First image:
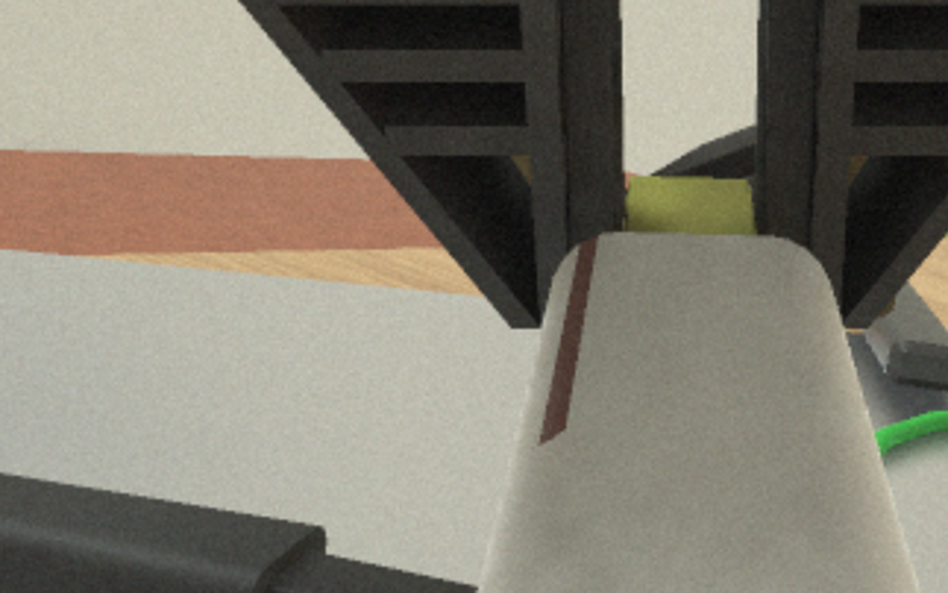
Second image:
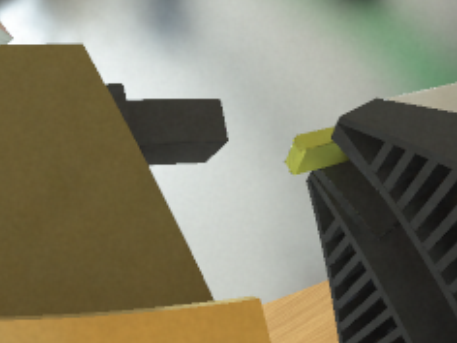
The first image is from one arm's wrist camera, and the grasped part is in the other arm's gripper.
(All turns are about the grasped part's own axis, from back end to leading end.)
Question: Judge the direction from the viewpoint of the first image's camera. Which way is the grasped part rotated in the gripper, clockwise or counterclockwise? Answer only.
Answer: Counterclockwise
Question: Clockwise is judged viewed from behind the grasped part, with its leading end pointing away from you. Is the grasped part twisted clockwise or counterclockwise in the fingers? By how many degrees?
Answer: Clockwise, 18 degrees
